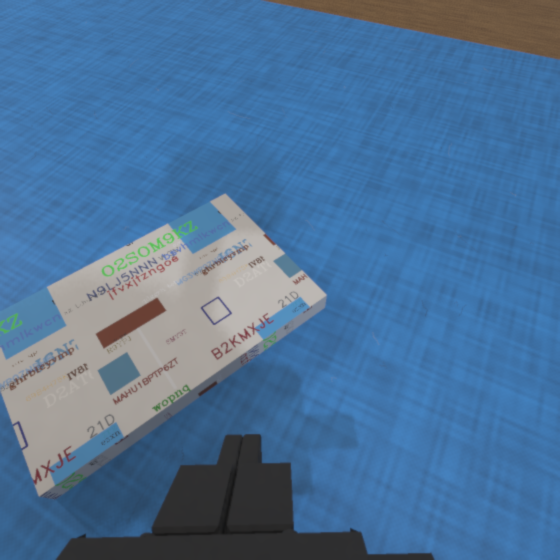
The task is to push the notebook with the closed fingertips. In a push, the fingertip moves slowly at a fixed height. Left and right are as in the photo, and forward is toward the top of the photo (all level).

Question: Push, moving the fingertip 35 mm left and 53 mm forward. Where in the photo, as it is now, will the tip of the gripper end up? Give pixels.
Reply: [177, 336]

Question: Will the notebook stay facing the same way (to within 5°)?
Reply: Yes
